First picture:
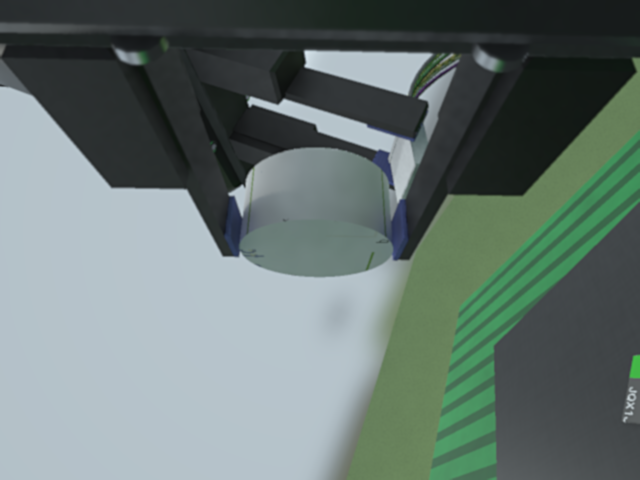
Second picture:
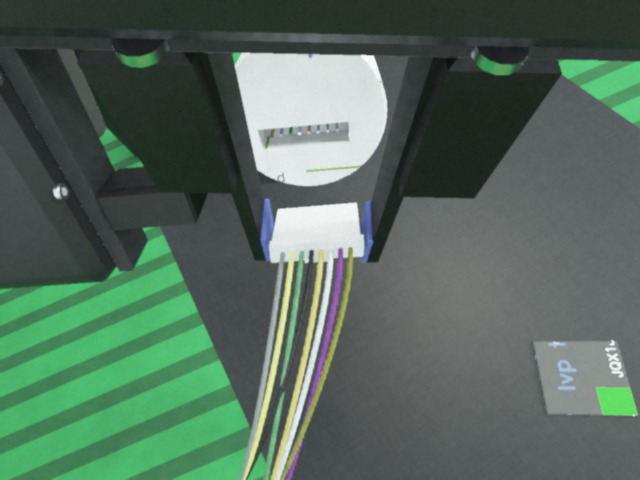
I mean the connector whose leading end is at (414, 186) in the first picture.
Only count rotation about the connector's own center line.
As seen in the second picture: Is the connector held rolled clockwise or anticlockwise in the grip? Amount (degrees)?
Anticlockwise, 7°
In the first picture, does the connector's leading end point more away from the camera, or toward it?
Toward
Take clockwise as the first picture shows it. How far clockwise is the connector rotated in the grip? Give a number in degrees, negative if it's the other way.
7
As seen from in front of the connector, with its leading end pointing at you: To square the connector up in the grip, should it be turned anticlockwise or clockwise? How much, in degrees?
Anticlockwise, 7°
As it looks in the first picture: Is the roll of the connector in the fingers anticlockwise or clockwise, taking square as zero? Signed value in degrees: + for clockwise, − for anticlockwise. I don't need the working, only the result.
7
